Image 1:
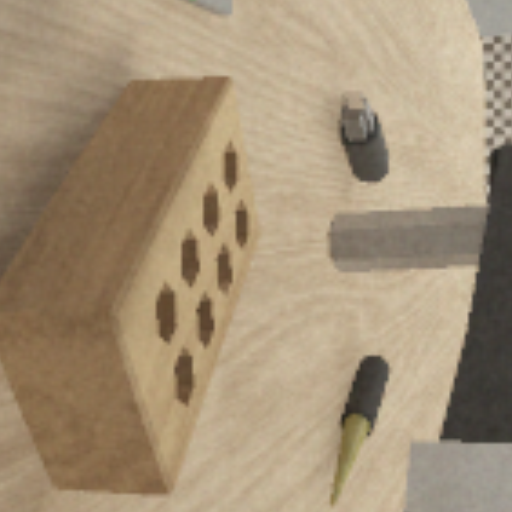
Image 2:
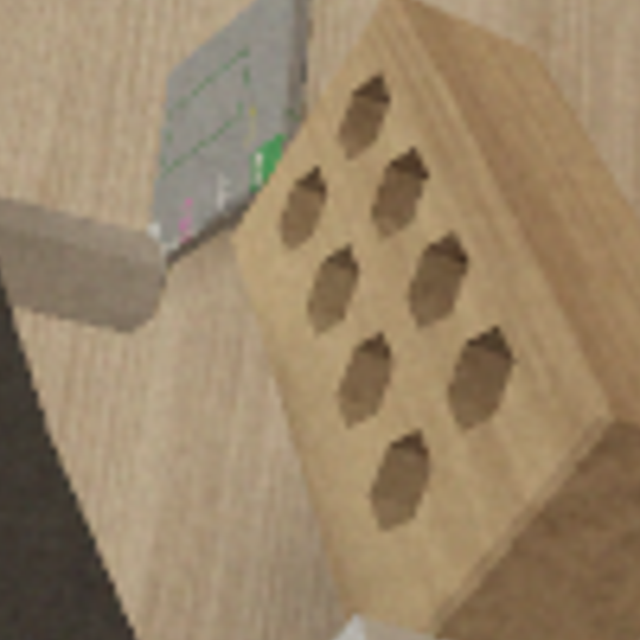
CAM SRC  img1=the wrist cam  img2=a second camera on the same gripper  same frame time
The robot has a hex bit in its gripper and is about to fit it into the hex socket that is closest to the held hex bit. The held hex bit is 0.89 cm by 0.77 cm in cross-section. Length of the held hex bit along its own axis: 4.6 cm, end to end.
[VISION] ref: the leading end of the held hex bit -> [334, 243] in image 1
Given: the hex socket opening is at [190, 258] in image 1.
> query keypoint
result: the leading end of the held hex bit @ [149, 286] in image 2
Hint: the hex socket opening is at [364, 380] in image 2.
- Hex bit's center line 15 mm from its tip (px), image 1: [433, 238]
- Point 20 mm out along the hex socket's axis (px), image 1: [319, 257]
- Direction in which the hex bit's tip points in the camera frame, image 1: [-0.99, 0.06, 0.11]
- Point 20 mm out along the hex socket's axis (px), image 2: [173, 316]
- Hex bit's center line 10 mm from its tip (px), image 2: [43, 261]
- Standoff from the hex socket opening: 22 mm
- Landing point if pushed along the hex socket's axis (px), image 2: [355, 357]
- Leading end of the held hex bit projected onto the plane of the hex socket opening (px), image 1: [195, 244]

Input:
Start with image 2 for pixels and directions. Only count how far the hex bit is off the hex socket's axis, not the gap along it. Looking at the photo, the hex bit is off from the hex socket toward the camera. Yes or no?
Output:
No

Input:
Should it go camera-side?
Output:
Yes.

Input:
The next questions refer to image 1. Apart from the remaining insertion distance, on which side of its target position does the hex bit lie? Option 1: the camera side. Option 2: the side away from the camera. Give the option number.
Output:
2

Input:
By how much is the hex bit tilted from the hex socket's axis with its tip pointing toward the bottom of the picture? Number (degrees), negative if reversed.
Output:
2
